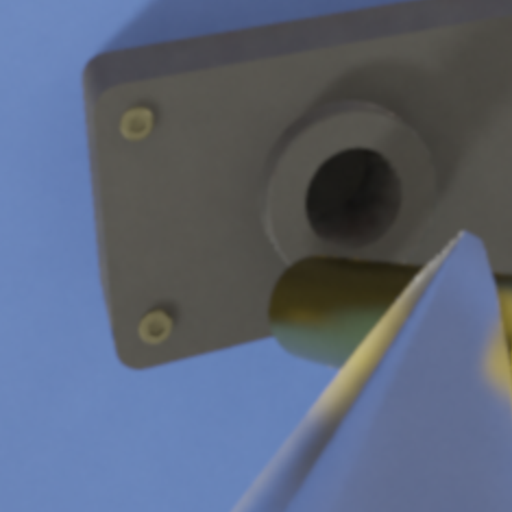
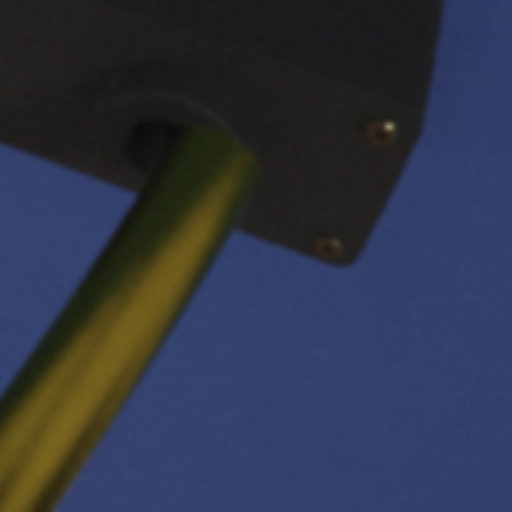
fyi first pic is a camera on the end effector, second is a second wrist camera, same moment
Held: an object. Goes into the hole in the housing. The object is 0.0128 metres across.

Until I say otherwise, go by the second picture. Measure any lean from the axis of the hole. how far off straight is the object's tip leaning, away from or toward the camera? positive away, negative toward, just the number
-13°

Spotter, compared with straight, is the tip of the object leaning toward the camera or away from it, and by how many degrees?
Toward the camera, 13°

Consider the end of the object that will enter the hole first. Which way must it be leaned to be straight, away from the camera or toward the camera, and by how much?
Away from the camera, 13°

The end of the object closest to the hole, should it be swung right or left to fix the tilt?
It should be swung left.

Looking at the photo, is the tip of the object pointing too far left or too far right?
It's pointing too far right.

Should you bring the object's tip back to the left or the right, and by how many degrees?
The left, 8°

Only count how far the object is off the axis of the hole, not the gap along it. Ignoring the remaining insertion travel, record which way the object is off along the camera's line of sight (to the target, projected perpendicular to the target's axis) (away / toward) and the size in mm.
Toward, 11.7 mm

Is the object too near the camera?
Yes

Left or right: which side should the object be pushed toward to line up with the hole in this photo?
left

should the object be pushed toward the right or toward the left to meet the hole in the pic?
toward the left
